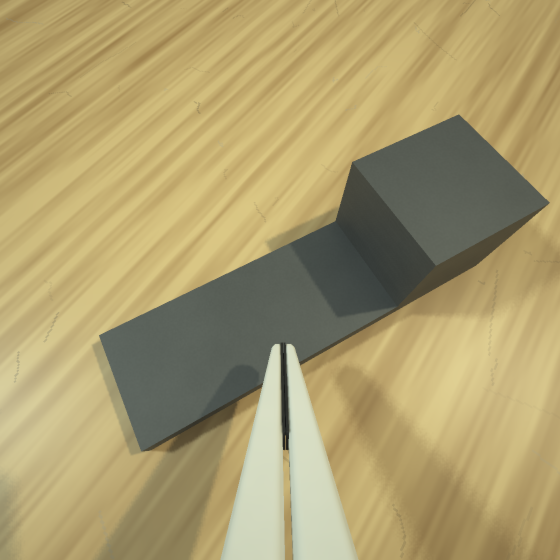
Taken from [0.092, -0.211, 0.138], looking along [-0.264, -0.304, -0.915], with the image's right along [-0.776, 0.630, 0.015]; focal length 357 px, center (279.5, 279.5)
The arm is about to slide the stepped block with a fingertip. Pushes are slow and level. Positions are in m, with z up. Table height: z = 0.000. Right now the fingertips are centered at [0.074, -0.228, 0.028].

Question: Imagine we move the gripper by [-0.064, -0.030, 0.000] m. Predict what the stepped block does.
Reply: It slides, and turns clockwise by about 10° (seen from above).

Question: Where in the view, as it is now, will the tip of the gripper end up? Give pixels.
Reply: [362, 184]
